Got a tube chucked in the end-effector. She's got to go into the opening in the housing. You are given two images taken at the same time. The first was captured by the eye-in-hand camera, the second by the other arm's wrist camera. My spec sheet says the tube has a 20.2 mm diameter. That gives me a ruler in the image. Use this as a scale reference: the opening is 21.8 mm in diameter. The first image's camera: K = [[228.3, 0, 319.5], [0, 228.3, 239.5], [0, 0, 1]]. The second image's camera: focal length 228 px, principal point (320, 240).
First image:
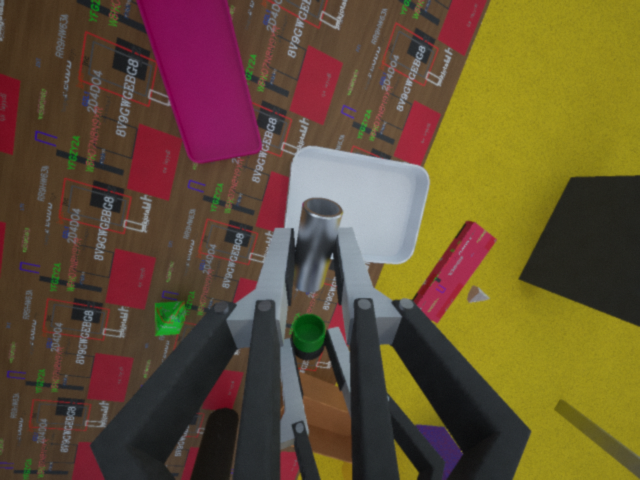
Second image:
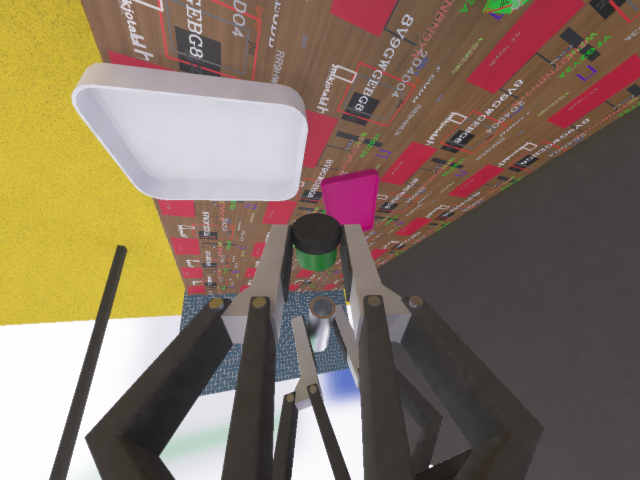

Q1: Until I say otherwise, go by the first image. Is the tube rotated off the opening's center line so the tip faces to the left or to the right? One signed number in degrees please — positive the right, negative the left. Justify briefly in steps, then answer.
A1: Tip at (307, 279)
50 mm back along its center line: (322, 208)
If it were straight, that would be at (313, 206)
The difference has a component of 9.8 px to the right
At about 2.08 px/mm, that's 9.8 / 2.08 = 4.7 mm
Its back end leans asin(4.7 / 50) = 5° that way, so its tip points to the left
=> -5

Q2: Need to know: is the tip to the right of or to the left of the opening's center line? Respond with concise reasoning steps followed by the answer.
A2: Tip at (307, 279), opening at (309, 327)
Gap along the axis ≈ 53.2 mm
Pushed straight in, it lands at (303, 329)
Its miss has a component of 5.3 px to the left
Scale that way ≈ 1.33 px/mm
Offset = 5.3 / 1.33 = 4.0 mm
=> left

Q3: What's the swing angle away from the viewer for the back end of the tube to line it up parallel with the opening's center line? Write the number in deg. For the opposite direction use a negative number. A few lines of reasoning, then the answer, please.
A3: Tip at (307, 279)
50 mm back along its center line: (322, 208)
If it were straight, that would be at (313, 206)
The difference has a component of 0.0 px toward the viewer
At about 1.0 px/mm, that's 0.0 / 1.0 = 0.0 mm
Its back end leans asin(0.0 / 50) = 0° that way
=> 0

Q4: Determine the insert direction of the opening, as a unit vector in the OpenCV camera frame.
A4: [-0.08, 0.80, 0.59]

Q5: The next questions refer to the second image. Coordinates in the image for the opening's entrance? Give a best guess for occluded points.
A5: (316, 256)

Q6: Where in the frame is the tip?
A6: (322, 307)

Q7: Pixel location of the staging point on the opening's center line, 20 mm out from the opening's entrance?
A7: (316, 278)

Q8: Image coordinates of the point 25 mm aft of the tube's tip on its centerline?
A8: (319, 325)

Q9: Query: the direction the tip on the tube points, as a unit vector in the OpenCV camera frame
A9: [0.09, -0.78, -0.61]

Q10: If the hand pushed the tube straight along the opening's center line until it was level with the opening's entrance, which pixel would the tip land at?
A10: (323, 257)

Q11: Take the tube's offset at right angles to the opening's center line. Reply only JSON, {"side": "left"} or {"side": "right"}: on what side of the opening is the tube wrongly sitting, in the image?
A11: {"side": "right"}

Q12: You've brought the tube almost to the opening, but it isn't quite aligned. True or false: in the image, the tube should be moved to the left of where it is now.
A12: True

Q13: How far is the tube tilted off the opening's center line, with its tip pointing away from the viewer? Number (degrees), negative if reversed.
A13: 2

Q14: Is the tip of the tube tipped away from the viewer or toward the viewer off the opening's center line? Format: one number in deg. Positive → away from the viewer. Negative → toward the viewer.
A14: 2
